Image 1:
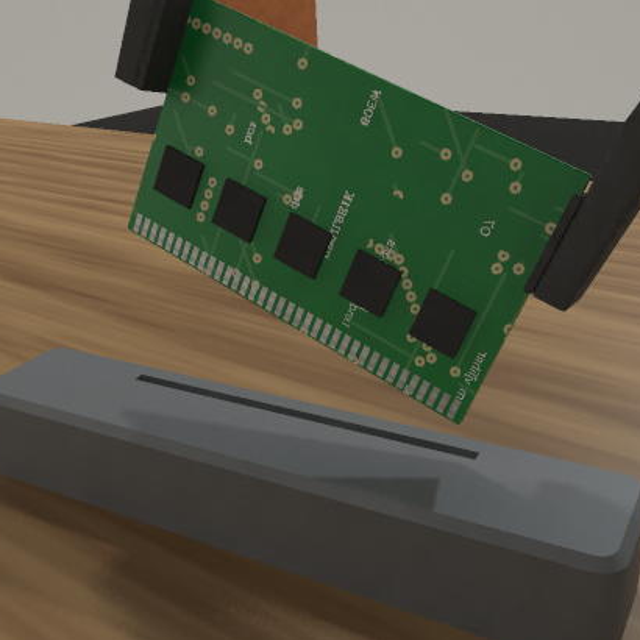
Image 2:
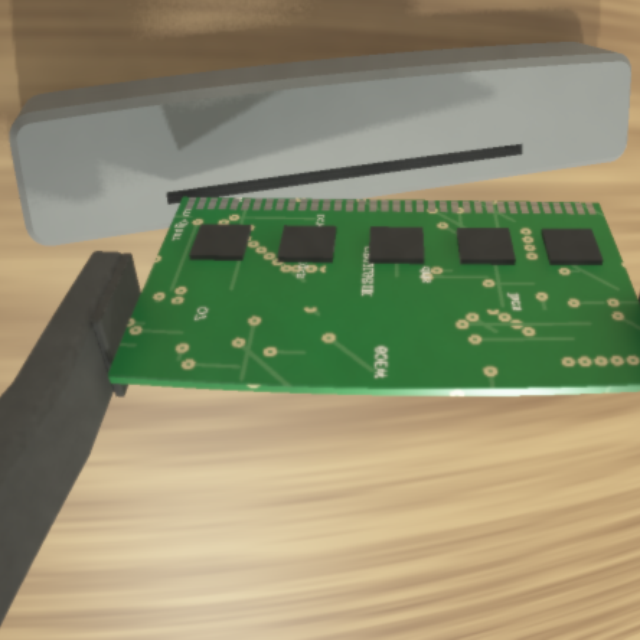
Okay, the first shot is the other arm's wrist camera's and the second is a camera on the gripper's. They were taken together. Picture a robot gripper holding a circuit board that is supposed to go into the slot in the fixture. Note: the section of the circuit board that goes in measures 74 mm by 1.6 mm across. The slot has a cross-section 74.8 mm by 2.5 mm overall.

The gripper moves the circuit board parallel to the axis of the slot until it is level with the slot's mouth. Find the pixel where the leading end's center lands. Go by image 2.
[356, 171]
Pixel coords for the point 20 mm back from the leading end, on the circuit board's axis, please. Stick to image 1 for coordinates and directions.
[322, 217]
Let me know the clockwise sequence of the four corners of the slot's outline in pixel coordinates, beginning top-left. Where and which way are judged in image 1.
[137, 379], [144, 375], [475, 451], [470, 458]
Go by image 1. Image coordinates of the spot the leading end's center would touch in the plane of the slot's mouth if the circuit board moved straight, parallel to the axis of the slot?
[289, 412]
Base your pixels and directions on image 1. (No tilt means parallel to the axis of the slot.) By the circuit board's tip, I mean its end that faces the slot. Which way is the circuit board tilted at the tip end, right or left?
Left
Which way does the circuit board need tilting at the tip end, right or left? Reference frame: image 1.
Right
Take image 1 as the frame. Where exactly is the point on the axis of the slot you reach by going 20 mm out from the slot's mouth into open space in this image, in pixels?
[281, 315]
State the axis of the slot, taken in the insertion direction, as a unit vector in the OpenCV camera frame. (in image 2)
[-0.35, -0.32, 0.88]
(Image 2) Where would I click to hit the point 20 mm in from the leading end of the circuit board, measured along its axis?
[389, 273]
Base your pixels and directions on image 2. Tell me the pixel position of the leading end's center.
[390, 202]
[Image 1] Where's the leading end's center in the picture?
[282, 319]
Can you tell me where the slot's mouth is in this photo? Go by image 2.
[356, 171]
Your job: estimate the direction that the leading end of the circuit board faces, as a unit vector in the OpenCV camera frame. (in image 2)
[0.01, -0.54, 0.84]
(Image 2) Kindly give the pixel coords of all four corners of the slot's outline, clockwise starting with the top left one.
[170, 191], [519, 144], [519, 154], [171, 204]
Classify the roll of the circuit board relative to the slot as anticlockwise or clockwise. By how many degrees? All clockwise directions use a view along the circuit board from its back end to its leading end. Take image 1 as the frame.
0°
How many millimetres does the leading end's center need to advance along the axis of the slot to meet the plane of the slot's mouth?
19 mm
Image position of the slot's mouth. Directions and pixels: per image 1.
[289, 412]
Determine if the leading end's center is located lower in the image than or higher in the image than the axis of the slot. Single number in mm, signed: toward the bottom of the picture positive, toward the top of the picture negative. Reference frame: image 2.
0
